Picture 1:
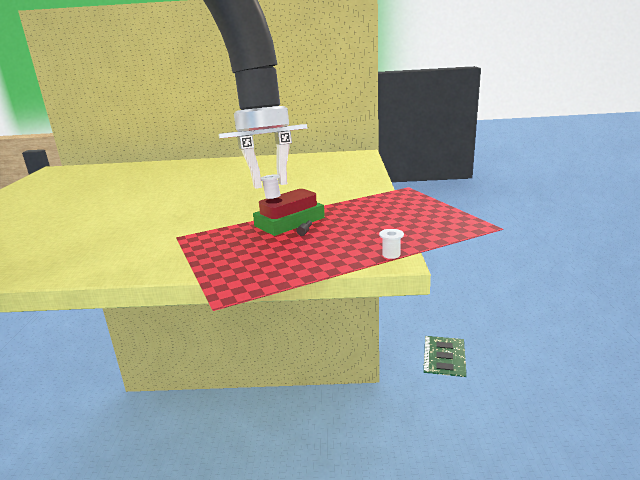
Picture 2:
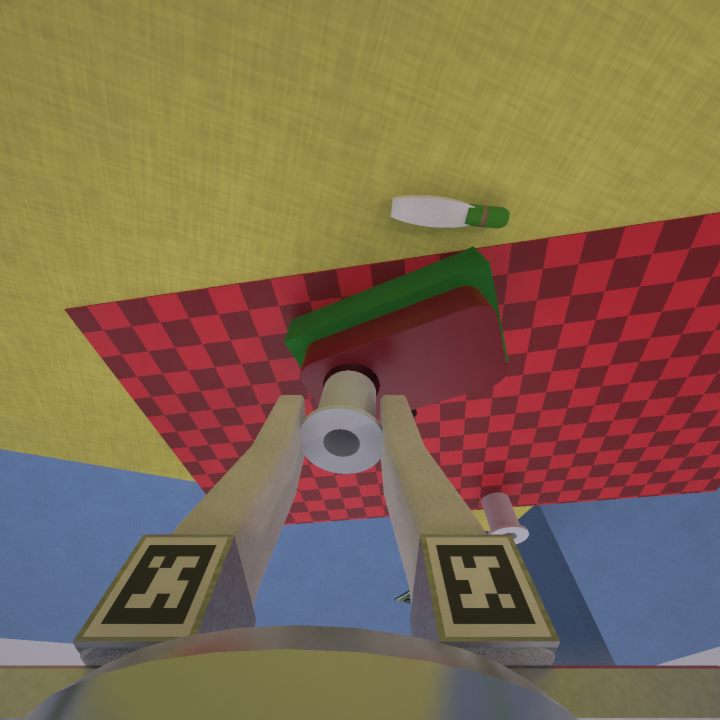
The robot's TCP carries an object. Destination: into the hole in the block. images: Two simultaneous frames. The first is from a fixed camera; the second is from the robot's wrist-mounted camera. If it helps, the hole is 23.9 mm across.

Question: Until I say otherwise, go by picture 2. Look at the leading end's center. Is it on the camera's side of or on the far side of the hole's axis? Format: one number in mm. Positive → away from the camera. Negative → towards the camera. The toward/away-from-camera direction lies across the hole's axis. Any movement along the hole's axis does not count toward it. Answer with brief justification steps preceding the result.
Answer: Picture 2: leading end at (349, 393), hole at (351, 386)
Picture 1: leading end at (273, 196), hole at (274, 200)
Let g be the gap along the axis, d the offset away from picture 2's camera, and s the offset to the right in picture 2
s ≈ -0.6 mm
In picture 2 it looks 2.8 mm out along the axis: 0.65 g + 0.76 d = 2.8
In picture 1 it looks 6.0 mm out along the axis: 0.95 g - 0.32 d + 0.04 s = 6.0
Solving: g = 5.9 mm, d = -1.4 mm
=> -1.4
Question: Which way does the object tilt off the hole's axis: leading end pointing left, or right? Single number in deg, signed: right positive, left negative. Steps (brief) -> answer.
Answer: Leading end at (349, 393)
20 mm back along its center line: (344, 426)
If it were straight, that would be at (348, 431)
The difference has a component of 4.1 px left
At about 2.86 px/mm, that's 4.1 / 2.86 = 1.4 mm
Its rear end leans asin(1.4 / 20) = 4° that way, so its leading end points right
=> 4
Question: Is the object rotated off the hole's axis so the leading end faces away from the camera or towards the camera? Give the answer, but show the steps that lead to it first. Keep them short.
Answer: If it were straight, the object would be seen about 42° from end-on
It's seen about 36° from end-on
Its rear end leans 42 - 36 = 6° towards the camera, so its leading end points away from the camera
=> Away
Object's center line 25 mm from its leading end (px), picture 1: (269, 179)
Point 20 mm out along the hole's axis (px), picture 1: (272, 187)
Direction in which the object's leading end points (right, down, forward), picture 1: [0.15, 0.93, 0.32]
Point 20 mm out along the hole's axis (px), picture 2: (350, 421)
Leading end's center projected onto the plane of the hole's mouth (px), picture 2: (350, 383)
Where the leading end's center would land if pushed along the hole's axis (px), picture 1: (273, 200)
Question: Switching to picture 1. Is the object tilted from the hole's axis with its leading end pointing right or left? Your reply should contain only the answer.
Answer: Right
